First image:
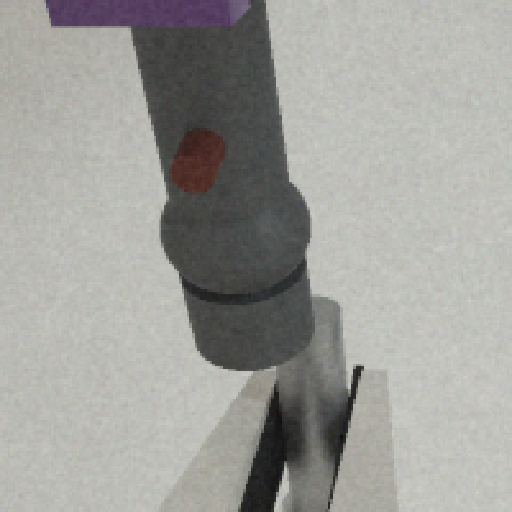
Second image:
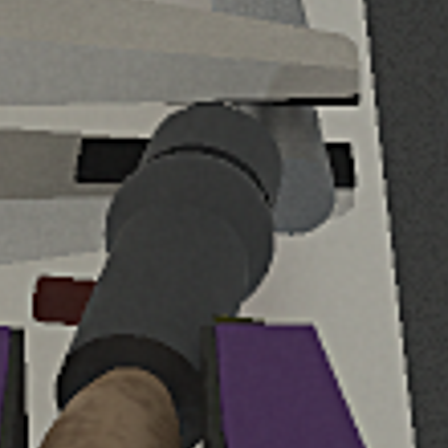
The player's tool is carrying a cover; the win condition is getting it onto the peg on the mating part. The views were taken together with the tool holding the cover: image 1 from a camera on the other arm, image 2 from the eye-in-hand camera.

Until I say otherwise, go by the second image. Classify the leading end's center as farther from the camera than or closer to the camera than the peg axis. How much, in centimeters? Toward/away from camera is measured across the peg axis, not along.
0.65 cm closer
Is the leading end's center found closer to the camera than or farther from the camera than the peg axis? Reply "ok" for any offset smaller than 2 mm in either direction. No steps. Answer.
Closer
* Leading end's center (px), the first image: (255, 332)
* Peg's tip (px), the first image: (305, 311)
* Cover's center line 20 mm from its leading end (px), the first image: (233, 207)
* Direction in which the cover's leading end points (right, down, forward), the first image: [-0.01, 0.76, 0.65]
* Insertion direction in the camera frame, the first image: [0.00, 0.88, 0.48]
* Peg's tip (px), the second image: (292, 197)
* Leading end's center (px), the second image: (214, 164)
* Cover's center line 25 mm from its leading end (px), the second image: (176, 273)
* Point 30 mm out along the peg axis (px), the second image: (318, 333)
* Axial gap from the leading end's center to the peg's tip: 0.17 cm
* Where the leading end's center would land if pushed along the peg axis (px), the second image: (213, 158)
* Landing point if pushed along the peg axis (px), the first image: (257, 343)
